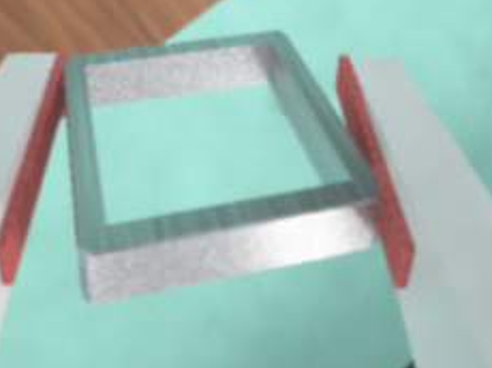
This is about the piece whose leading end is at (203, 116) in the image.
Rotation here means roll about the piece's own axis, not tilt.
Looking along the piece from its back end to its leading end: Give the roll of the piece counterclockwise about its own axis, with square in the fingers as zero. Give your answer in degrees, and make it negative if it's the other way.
-13

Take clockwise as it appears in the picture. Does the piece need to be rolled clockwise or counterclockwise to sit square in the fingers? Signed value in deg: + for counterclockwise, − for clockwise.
-13

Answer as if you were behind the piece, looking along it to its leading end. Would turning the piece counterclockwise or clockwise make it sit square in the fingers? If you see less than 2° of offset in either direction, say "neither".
Counterclockwise

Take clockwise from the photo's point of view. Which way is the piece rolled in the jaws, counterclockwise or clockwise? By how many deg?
Counterclockwise, 13°
